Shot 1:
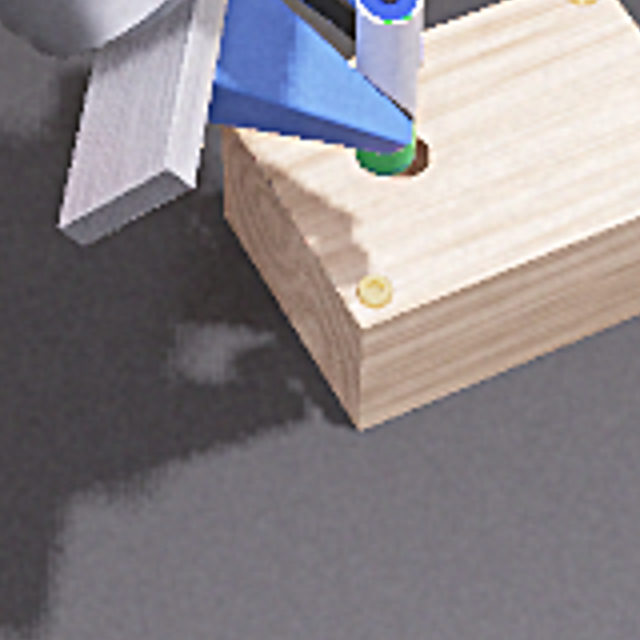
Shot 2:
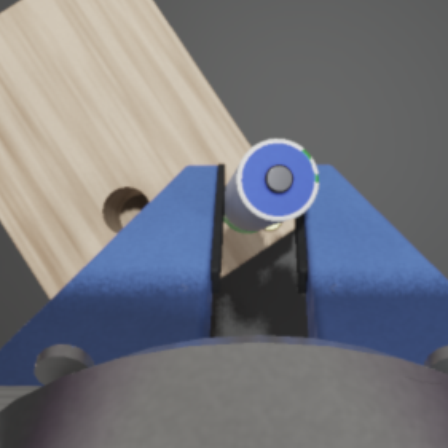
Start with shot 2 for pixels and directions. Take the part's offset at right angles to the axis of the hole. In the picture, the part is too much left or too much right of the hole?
Too much right
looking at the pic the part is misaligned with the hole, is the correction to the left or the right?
to the left
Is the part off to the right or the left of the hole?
It's off to the right.
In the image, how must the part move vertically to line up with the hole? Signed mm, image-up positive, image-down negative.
+1.0 mm
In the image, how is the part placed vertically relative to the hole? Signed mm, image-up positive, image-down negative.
-1.0 mm
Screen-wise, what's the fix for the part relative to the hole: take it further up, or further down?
Take it further up on the screen.
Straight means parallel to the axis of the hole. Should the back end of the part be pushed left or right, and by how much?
Left, 6.1°
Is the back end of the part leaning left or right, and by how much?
Right, 6.1°
